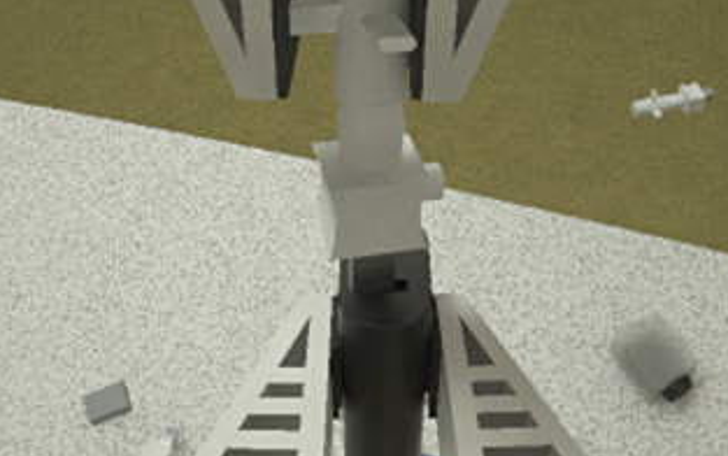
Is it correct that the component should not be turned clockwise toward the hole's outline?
No
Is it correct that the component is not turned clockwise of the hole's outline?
Yes
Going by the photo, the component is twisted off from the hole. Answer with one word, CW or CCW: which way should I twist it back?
CW
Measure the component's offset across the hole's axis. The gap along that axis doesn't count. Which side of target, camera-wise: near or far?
Near.
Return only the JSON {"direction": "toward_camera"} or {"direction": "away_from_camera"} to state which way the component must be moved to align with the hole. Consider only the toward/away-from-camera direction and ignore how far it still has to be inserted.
{"direction": "away_from_camera"}
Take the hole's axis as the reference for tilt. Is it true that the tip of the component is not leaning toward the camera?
No
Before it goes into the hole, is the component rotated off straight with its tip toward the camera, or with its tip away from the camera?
It's rotated with its tip toward the camera.
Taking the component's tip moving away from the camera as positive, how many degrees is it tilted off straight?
-2°
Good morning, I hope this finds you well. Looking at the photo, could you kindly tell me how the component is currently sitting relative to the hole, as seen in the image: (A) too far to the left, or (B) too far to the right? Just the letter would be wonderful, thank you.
A
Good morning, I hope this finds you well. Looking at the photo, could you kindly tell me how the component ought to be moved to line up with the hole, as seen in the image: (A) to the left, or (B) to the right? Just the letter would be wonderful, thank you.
B
